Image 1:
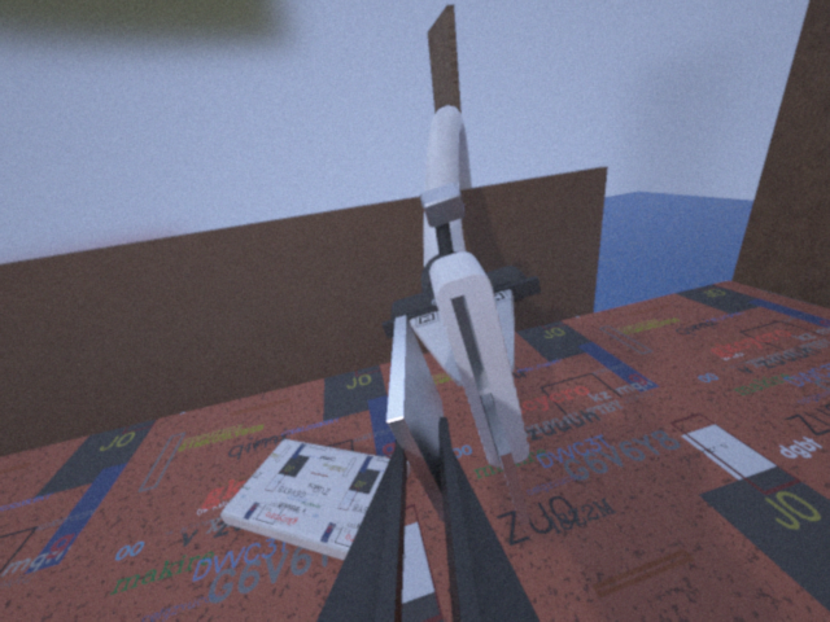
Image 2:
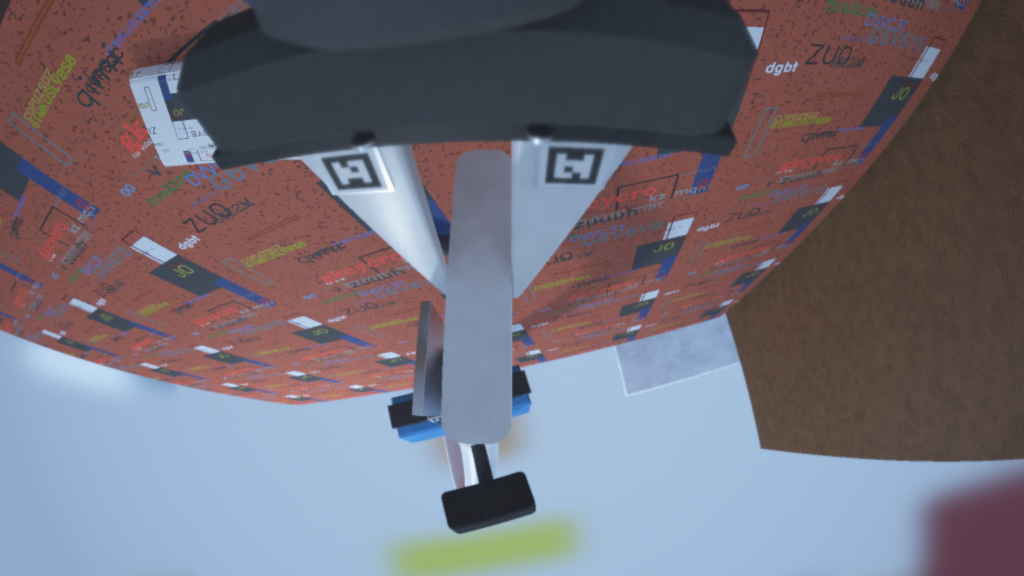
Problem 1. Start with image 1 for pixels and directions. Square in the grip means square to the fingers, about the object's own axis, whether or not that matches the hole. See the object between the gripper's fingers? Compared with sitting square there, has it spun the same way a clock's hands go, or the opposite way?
It has spun the opposite way to a clock's hands, by 18°.
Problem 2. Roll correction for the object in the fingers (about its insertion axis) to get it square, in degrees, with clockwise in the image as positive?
18°
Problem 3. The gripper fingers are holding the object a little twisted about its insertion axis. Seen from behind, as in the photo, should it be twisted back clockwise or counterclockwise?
Clockwise
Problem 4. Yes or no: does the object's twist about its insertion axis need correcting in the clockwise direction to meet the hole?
Yes
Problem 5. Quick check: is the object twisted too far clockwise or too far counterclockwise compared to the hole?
counterclockwise
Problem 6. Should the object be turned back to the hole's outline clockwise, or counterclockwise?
clockwise
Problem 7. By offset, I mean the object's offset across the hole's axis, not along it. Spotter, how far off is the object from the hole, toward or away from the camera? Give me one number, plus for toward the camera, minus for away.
-2.4 mm
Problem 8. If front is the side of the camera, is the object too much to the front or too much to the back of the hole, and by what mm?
Too much to the back, 2.4 mm.
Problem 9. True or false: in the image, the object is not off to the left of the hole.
False
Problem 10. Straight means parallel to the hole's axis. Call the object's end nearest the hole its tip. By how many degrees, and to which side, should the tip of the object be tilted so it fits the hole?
2° to the left
